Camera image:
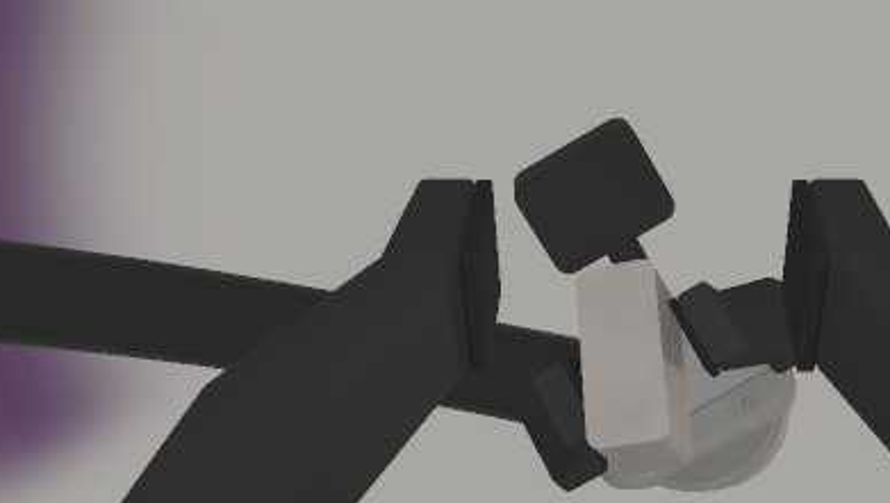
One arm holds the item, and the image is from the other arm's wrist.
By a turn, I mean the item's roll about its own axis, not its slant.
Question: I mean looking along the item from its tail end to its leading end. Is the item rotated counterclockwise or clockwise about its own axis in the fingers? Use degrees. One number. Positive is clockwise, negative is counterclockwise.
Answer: -21
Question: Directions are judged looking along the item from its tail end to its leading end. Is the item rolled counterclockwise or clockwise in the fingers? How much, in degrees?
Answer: Counterclockwise, 21 degrees
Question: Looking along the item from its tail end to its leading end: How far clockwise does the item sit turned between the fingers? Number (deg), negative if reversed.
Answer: -21
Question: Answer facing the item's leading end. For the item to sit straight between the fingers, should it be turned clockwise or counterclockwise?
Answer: Counterclockwise
